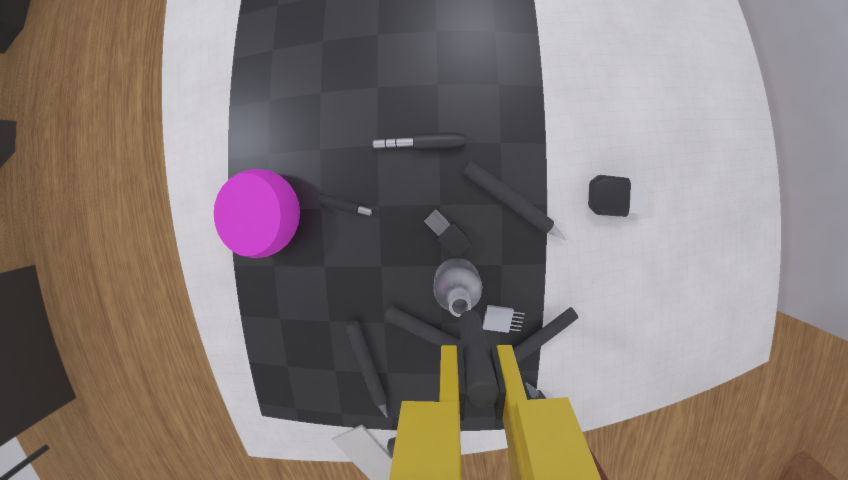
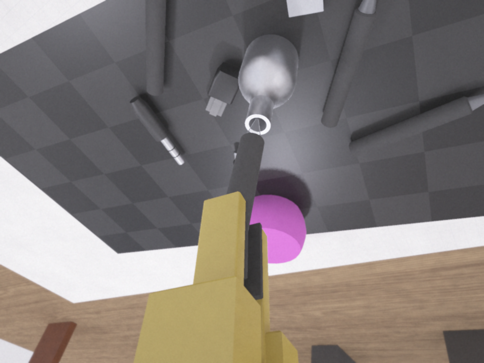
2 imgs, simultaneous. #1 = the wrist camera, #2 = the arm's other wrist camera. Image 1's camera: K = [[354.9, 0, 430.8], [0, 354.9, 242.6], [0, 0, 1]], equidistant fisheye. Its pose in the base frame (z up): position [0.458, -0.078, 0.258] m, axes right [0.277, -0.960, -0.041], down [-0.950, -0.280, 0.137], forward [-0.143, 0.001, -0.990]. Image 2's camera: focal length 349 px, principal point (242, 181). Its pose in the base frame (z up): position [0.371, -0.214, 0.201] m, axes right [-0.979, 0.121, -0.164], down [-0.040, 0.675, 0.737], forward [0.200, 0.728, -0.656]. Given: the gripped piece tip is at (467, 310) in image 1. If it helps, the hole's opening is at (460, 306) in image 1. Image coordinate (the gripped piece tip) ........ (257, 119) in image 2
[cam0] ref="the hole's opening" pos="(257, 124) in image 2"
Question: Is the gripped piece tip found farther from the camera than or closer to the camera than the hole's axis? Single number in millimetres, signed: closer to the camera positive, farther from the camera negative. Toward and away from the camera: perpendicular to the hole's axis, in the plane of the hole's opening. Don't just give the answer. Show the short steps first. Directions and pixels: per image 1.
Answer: Image 1: leading end at (467, 310), hole at (460, 306)
Image 2: leading end at (257, 119), hole at (257, 124)
Let g be the gap along the axis, d the offset away from image 1's camera, and s the offset to the right in image 1
s ≈ 4.0 mm
In image 1 it looks 2.7 mm out along the axis: 0.31 g + 0.95 d - 0.03 s = 2.7
In image 2 it looks -2.2 mm out along the axis: 0.64 g - 0.5 d - 0.59 s = -2.2
Solving: g = 2.0 mm, d = 2.3 mm
Final answer: -2.3
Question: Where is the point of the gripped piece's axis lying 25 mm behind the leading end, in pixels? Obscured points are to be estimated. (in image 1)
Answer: (470, 326)
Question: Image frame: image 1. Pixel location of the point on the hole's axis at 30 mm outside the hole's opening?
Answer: (462, 325)
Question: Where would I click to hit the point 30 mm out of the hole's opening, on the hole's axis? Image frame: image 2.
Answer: (248, 166)
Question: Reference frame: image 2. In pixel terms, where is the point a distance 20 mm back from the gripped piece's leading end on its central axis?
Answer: (251, 147)
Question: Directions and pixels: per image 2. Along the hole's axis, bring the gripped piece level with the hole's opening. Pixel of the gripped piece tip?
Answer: (257, 117)
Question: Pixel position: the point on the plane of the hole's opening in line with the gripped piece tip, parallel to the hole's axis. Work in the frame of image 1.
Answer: (467, 309)
